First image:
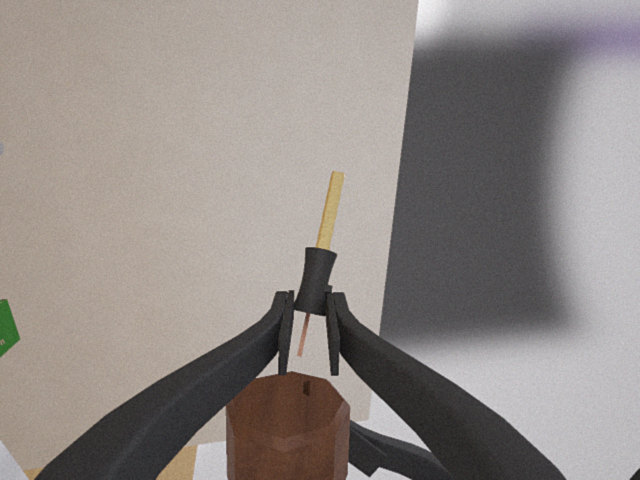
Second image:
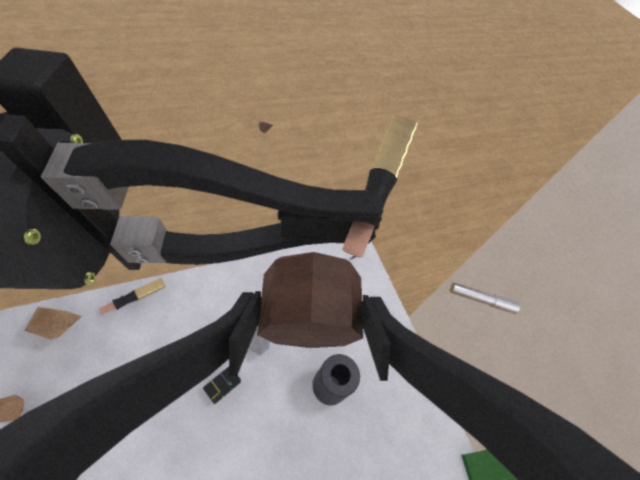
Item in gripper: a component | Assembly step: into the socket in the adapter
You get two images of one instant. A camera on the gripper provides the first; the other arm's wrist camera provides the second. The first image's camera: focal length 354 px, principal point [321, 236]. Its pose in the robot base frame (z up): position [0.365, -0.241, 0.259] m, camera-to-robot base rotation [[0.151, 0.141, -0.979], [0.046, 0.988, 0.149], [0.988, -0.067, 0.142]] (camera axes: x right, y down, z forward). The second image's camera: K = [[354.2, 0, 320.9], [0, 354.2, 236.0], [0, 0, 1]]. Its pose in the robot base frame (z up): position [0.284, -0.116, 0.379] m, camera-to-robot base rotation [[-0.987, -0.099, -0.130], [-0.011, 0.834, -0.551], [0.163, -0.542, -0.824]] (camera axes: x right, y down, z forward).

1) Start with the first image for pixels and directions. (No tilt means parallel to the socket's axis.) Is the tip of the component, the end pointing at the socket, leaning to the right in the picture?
No

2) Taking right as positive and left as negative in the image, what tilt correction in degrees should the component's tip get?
11.4°

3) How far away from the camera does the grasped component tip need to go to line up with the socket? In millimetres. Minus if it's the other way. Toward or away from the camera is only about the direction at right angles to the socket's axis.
-8

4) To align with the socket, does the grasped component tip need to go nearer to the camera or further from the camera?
nearer

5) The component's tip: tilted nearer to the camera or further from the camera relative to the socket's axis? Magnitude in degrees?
21.0 deg nearer

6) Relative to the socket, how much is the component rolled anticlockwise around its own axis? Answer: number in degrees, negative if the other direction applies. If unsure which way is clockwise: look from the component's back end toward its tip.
-0.5
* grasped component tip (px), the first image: [299, 355]
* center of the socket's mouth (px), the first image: [306, 387]
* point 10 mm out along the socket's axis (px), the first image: [307, 357]
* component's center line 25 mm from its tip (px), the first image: [315, 281]
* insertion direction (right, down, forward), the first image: [-0.03, 0.99, 0.14]
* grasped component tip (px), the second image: [351, 254]
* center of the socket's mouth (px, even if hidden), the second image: [330, 265]
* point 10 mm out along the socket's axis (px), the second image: [330, 241]
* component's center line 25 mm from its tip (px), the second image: [374, 198]
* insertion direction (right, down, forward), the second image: [-0.02, 0.87, -0.49]
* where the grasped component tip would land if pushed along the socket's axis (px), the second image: [352, 269]
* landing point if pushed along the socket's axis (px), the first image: [298, 373]

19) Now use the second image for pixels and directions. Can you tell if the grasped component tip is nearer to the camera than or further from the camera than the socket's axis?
further

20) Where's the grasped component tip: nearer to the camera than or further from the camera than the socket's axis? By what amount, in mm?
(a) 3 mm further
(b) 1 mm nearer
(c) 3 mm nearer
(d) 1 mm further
a
